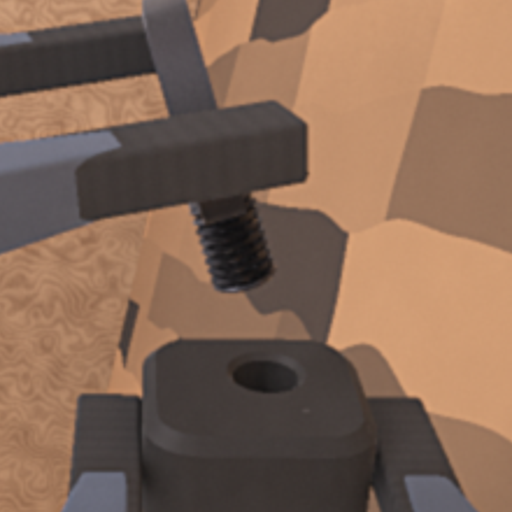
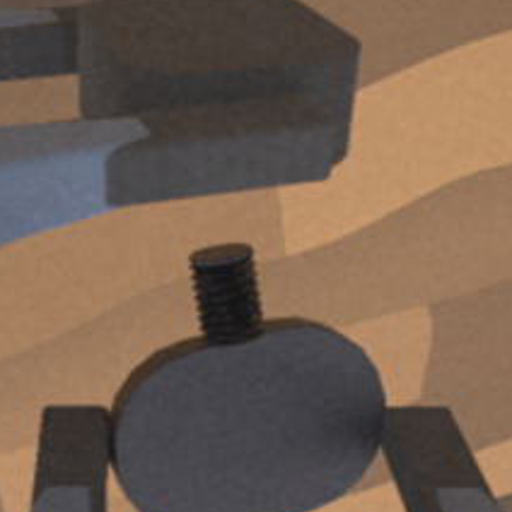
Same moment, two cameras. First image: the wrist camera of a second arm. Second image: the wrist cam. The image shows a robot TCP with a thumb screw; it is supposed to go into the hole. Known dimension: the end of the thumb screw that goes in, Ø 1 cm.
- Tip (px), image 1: [244, 279]
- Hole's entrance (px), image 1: [266, 371]
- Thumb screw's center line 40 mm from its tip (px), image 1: [168, 19]
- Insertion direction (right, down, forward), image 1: [0.00, 0.91, 0.42]
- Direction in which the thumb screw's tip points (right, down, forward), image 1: [0.30, 0.91, 0.30]
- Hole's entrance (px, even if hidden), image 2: [225, 133]
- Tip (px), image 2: [220, 251]
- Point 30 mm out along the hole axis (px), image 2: [213, 312]
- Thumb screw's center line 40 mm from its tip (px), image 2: [258, 498]
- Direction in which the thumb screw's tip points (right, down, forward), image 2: [-0.18, -0.96, -0.24]
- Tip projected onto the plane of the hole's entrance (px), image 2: [227, 145]
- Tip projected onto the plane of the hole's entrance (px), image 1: [239, 376]

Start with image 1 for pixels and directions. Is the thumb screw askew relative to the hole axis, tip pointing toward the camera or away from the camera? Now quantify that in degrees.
Toward, 3.9°

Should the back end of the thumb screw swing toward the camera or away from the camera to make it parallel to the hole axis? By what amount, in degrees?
Toward, 3.9°

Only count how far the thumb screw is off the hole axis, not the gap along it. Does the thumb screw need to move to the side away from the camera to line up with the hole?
Yes

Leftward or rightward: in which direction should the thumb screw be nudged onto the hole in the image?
Rightward

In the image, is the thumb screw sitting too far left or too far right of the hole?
Left

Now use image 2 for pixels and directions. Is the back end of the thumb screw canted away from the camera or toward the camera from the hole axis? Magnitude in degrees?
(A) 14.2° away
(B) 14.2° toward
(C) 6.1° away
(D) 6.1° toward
B

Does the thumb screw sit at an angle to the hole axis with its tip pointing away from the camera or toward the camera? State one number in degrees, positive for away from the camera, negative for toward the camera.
14.2
